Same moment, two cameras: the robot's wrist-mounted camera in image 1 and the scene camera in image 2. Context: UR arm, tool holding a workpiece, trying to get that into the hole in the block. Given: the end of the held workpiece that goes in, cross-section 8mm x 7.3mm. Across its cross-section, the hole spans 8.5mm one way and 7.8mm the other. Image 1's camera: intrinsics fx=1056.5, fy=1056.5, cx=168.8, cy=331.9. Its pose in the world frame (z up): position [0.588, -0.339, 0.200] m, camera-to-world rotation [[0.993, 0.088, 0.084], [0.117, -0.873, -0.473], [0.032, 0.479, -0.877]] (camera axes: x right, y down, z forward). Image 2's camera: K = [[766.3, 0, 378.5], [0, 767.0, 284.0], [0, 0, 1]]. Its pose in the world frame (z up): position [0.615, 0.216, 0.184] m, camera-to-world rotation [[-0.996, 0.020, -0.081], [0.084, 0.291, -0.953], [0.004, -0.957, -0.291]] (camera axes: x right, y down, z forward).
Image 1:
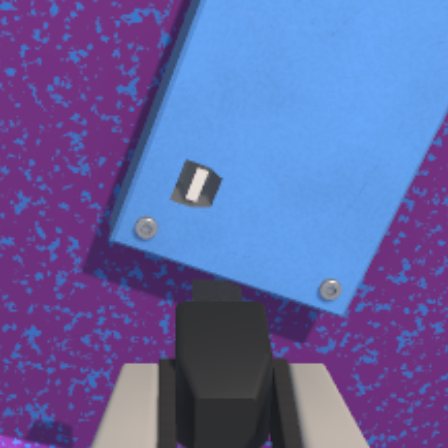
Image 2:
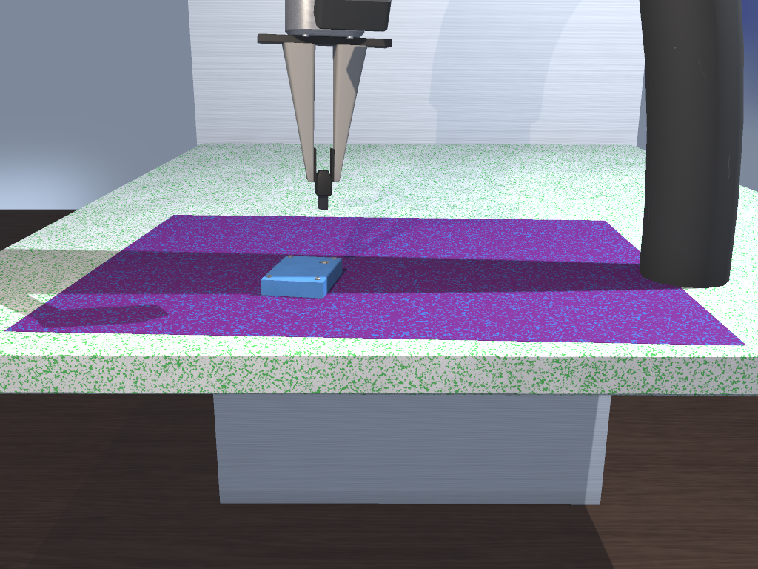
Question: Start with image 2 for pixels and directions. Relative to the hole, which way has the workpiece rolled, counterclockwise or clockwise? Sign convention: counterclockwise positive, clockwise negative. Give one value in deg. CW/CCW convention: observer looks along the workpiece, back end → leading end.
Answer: 21
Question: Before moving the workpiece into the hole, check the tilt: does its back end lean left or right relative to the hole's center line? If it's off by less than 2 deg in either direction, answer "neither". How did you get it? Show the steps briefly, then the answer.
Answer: Leading end at (323, 208)
30 mm back along its center line: (323, 172)
If it were straight, that would be at (322, 172)
The difference has a component of 0.9 px right
At about 1.23 px/mm, that's 0.9 / 1.23 = 0.7 mm
Its back end leans asin(0.7 / 30) = 1° that way, so its leading end points left
=> neither
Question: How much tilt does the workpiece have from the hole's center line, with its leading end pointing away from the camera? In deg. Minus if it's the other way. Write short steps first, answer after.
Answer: If it were straight, the workpiece would be seen about 79° from end-on
It's seen about 82° from end-on
Its back end leans 82 - 79 = 3° away from the camera, so its leading end points toward the camera
=> -3
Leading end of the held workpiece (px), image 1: (215, 302)
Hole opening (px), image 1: (197, 186)
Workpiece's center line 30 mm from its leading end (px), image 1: (224, 420)
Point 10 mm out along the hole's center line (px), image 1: (200, 206)
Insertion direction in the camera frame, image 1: [-0.03, -0.48, 0.88]
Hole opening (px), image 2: (324, 262)
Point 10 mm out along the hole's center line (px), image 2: (324, 250)
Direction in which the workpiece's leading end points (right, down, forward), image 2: [-0.03, 0.97, 0.24]
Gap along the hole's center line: 45.2 mm
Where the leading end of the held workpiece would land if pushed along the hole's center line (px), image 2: (323, 261)
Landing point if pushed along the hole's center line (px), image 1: (198, 192)
